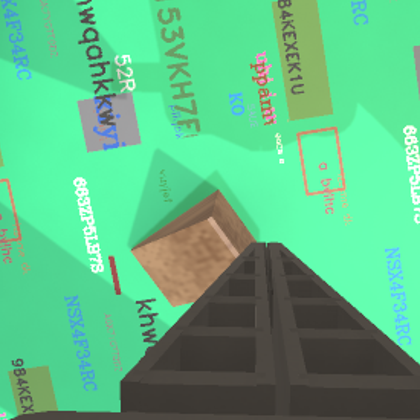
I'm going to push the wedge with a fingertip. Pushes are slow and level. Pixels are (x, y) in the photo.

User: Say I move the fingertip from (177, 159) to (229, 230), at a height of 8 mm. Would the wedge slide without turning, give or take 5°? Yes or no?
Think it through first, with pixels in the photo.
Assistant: In the photo, it goes mostly down.
The center of mass is at (205, 250). Projected to the push's height, it's at (206, 246).
The push's line passes right of the center of mass.
Pushing down, right of the center of mass, turns it clockwise.
Answer: No
